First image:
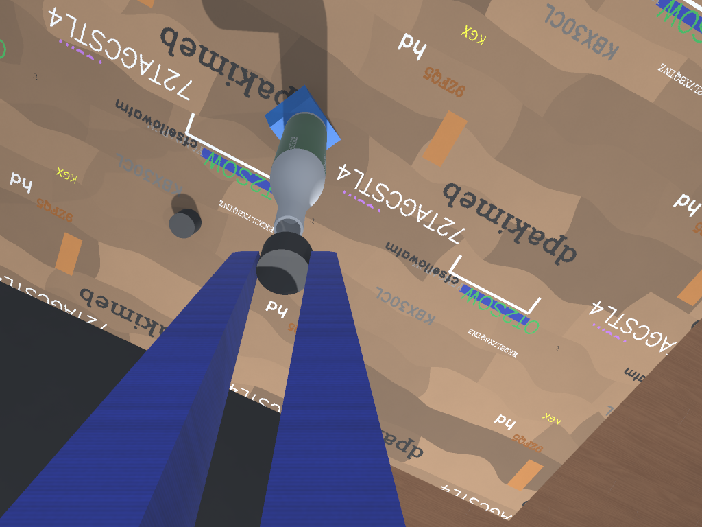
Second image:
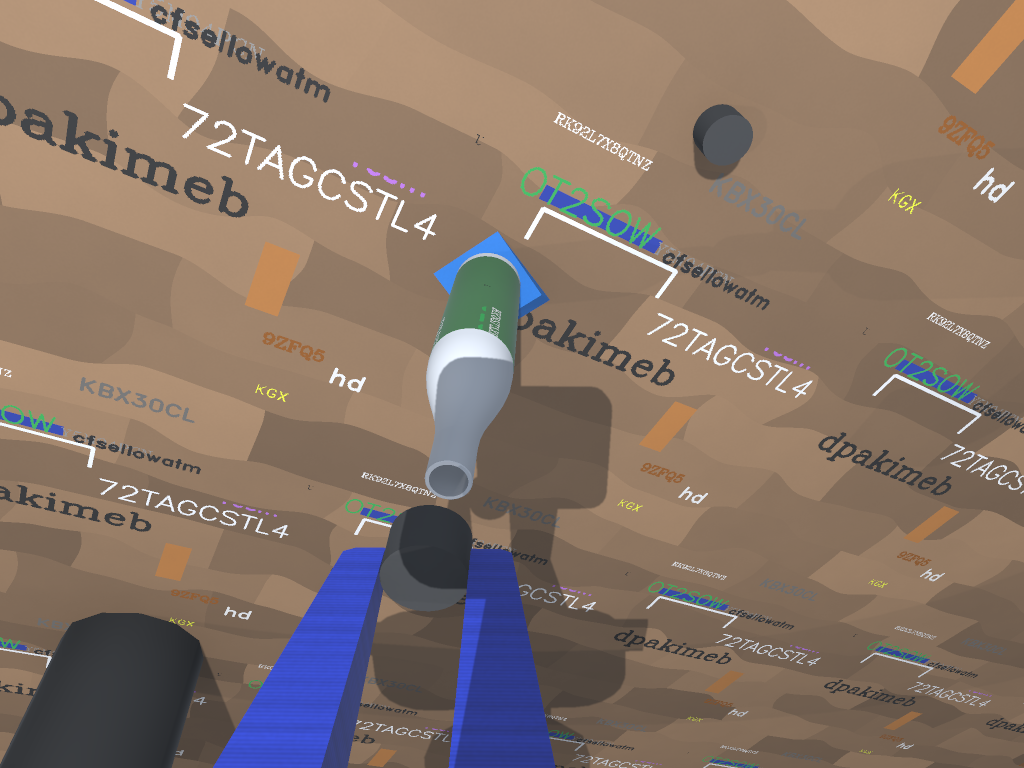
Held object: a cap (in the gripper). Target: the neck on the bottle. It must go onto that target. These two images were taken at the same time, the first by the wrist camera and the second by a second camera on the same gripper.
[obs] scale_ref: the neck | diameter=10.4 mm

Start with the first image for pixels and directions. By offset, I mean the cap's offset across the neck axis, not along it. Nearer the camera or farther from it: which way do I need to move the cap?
Farther from it.
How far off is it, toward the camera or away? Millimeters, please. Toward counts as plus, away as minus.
+1 mm
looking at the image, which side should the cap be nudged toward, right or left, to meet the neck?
left
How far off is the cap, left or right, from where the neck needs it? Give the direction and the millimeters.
1 mm right
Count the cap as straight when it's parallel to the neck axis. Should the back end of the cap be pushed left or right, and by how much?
Right, 2°
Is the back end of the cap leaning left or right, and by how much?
Left, 2°
